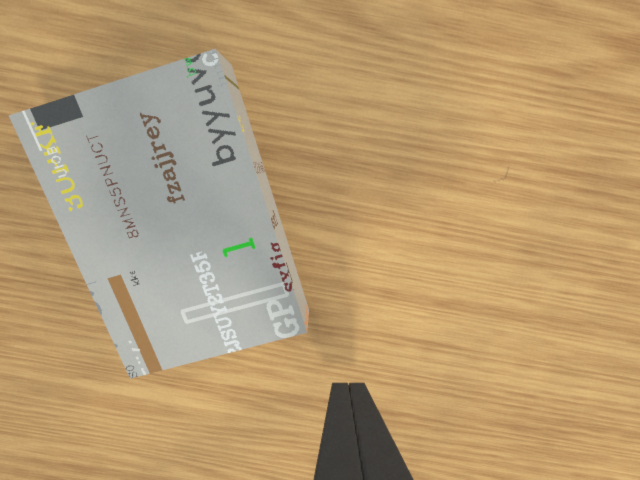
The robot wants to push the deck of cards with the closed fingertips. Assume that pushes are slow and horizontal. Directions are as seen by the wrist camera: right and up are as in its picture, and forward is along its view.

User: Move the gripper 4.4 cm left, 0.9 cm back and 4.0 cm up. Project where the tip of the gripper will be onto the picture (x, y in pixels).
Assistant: (225, 292)

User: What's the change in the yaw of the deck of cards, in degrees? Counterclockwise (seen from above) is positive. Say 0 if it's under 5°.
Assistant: 0
